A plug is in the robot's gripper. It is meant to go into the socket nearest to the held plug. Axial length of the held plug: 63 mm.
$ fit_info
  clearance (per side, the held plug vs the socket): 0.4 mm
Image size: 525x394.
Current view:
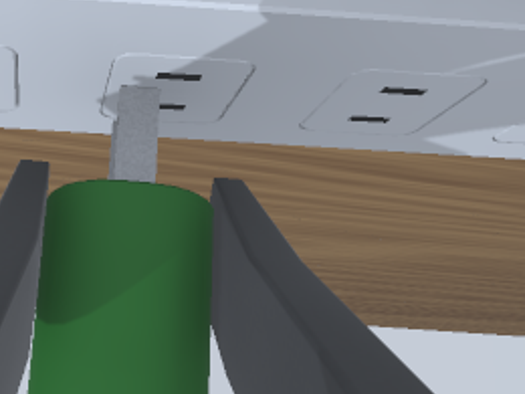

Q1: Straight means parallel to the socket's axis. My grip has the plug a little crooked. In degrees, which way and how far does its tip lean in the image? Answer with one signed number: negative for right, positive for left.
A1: -2°
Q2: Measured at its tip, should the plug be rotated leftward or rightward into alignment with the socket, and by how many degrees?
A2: Leftward, 2°
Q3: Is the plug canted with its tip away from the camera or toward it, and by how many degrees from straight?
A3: Tip away from the camera, 5°
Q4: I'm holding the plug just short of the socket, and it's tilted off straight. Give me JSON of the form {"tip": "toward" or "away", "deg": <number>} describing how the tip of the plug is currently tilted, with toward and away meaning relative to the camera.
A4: {"tip": "away", "deg": 5}
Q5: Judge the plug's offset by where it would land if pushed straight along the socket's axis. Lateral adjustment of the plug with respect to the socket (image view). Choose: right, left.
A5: Right
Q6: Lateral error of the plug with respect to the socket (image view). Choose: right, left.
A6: Left
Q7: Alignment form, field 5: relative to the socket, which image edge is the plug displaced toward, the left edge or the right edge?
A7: Left edge
